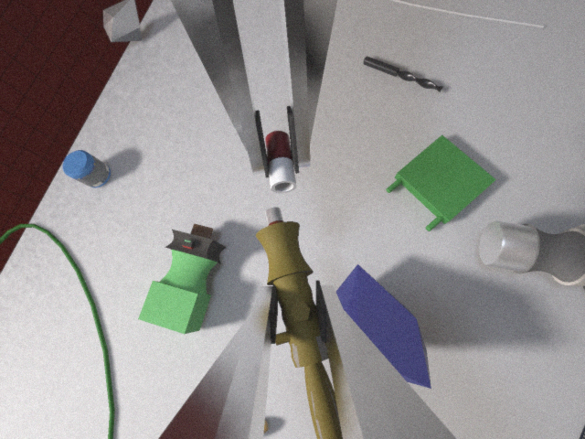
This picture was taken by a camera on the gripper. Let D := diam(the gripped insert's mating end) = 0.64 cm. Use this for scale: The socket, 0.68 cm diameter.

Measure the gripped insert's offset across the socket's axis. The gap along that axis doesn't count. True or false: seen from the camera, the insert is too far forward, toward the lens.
False
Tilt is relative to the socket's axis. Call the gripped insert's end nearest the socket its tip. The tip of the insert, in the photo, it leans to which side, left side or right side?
left
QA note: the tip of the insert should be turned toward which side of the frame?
Right
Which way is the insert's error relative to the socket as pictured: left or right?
Left
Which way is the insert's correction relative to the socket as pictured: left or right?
Right
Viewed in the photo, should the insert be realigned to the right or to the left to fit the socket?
Right
